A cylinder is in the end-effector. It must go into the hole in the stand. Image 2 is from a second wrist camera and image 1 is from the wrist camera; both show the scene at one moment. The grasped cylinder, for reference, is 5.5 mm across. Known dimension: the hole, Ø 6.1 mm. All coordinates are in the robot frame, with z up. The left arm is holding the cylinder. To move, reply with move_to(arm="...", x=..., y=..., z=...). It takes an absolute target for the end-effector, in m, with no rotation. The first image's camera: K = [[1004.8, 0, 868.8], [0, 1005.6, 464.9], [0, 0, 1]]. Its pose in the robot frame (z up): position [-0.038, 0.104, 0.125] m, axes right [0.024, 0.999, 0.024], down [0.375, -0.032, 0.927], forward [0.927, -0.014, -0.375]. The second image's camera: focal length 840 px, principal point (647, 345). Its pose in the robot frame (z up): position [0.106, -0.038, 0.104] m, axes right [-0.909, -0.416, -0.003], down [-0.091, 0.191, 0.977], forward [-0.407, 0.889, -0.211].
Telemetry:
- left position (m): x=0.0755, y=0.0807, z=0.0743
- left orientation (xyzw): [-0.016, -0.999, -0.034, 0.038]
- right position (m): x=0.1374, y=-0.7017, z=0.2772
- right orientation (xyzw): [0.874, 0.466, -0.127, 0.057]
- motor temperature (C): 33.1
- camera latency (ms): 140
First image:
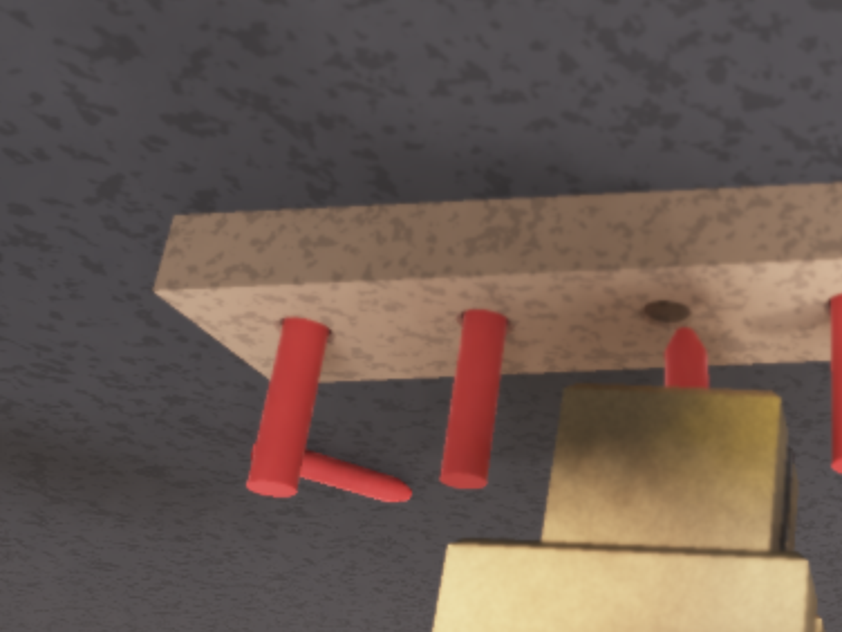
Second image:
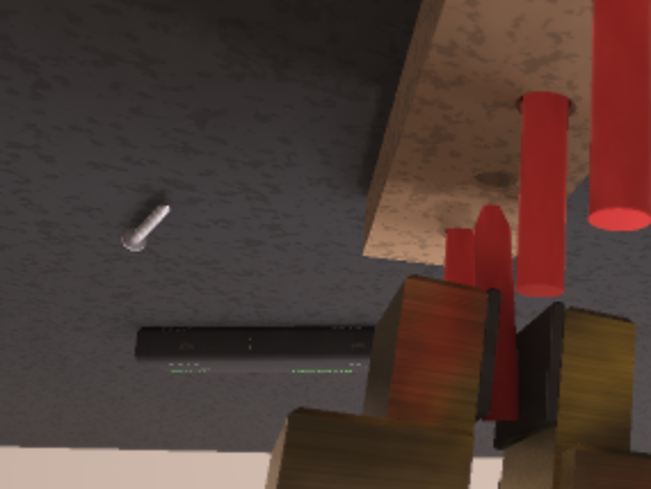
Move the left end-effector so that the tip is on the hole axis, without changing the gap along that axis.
move_to(arm="left", x=0.0755, y=0.0782, z=0.0743)
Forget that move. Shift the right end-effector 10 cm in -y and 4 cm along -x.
move_to(arm="right", x=0.0974, y=-0.8017, z=0.2772)
